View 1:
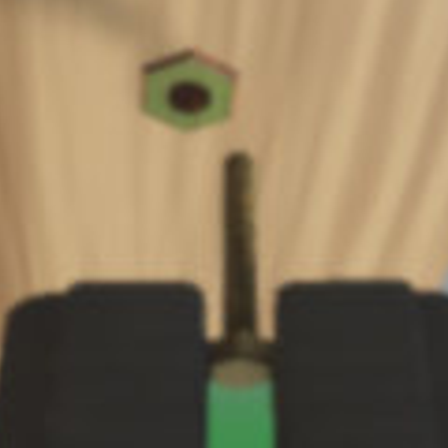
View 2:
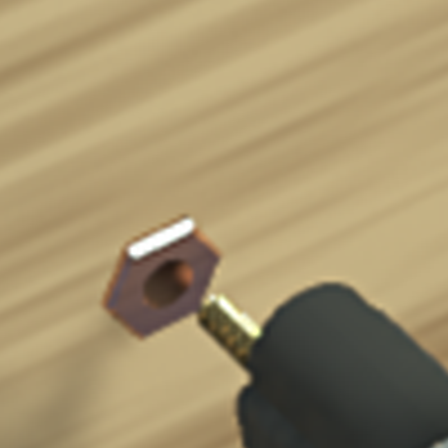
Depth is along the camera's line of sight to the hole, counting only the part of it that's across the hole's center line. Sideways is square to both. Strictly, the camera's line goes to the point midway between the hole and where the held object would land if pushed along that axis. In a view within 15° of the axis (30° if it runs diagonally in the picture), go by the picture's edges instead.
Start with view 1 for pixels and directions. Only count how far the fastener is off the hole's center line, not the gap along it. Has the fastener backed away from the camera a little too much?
No

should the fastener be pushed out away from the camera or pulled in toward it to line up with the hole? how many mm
pushed out away from the camera, 1.3 mm

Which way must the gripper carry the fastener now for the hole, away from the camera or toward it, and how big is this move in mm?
Away from the camera, 1.3 mm.

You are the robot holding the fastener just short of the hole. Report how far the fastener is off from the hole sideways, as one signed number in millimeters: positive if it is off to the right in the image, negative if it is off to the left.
+4.8 mm

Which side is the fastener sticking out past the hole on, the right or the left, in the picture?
right
